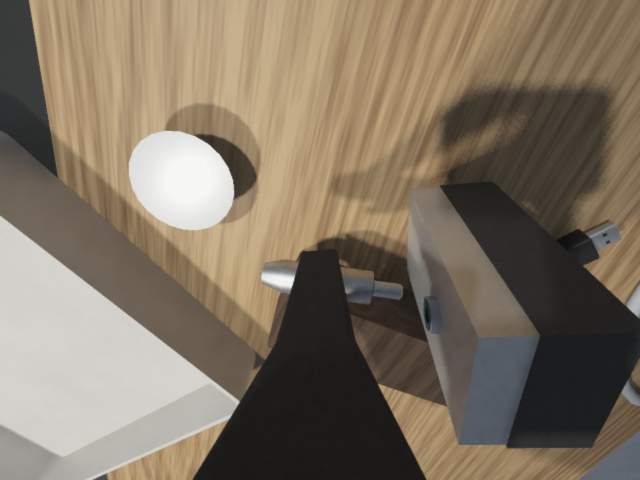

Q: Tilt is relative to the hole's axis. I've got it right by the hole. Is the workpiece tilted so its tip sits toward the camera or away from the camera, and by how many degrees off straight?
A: Tip away from the camera, 6°
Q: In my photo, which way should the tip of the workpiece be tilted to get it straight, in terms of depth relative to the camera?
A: Toward the camera
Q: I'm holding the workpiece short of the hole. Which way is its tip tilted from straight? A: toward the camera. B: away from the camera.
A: B
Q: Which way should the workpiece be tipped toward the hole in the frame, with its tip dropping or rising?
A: rising
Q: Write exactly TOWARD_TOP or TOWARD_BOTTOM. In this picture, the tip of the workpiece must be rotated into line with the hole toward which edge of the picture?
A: TOWARD_TOP
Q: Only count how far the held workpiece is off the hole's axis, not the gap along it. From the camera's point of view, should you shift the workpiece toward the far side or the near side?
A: The near side
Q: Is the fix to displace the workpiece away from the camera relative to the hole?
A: No
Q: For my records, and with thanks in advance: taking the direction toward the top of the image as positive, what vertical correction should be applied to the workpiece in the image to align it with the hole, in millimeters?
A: -8 mm
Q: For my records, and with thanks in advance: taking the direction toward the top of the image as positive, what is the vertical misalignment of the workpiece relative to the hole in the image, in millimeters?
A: +8 mm
